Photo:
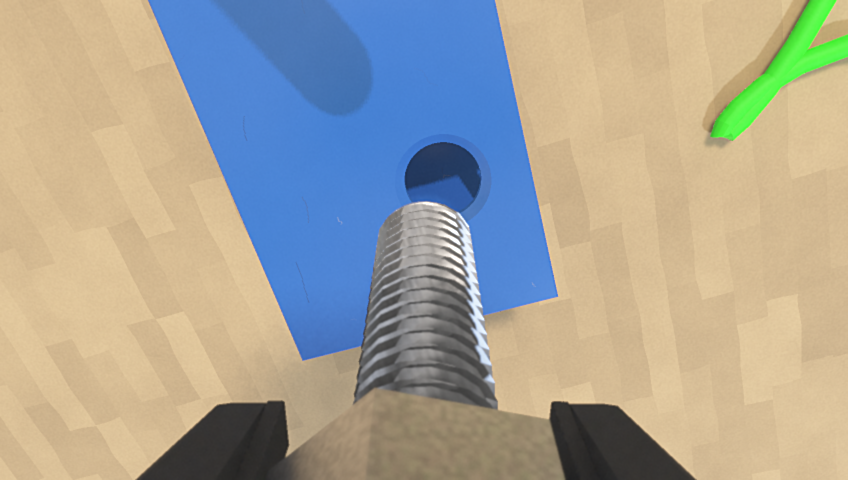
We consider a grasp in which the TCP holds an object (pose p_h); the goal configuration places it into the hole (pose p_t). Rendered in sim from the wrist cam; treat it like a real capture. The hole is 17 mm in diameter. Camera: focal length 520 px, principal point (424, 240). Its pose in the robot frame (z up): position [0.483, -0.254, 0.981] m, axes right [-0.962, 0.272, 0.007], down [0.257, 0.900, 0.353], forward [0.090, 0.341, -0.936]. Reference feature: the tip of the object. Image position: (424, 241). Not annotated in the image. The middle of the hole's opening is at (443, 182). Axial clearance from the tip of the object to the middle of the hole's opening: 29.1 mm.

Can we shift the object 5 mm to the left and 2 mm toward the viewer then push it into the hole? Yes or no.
No. That move goes the wrong way. Swing the object's rear end 10° toward the viewer, pivoting on its leading end. Shift the object 5 mm to the right and 2 mm toward the viewer. Then slide it straight in.
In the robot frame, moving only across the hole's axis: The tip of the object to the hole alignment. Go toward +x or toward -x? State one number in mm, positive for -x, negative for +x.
5
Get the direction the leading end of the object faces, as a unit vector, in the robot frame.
[-0.05, -0.16, -0.99]
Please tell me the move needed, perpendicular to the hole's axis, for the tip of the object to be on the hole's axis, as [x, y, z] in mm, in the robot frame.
[-4.8, -1.3, 0.0]
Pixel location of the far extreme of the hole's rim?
(446, 219)
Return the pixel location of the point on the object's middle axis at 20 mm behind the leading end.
(424, 317)
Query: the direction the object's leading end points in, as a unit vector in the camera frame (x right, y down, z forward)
[0.00, -0.51, 0.86]
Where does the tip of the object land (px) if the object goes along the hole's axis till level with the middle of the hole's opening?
(423, 194)
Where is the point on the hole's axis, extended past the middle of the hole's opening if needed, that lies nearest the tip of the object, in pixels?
(450, 226)
